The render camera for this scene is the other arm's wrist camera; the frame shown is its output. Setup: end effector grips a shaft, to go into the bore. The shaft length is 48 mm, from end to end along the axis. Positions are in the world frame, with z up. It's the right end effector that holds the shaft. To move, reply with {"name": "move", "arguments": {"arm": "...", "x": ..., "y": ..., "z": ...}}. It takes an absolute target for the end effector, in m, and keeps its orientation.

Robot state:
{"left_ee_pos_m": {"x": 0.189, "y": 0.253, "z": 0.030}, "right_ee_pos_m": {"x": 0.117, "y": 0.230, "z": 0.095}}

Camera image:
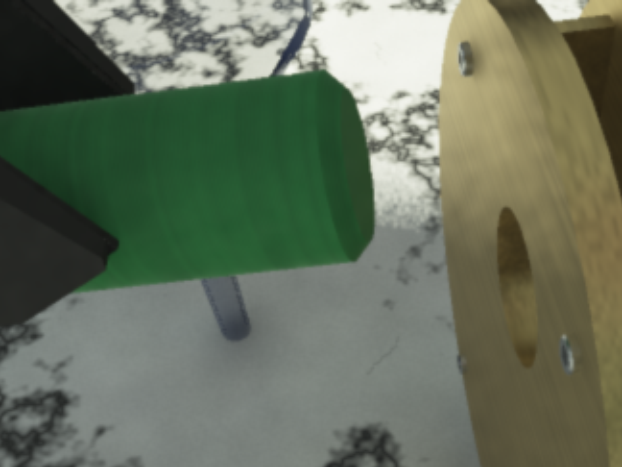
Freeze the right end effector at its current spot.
{"name": "move", "arguments": {"arm": "right", "x": 0.117, "y": 0.230, "z": 0.095}}
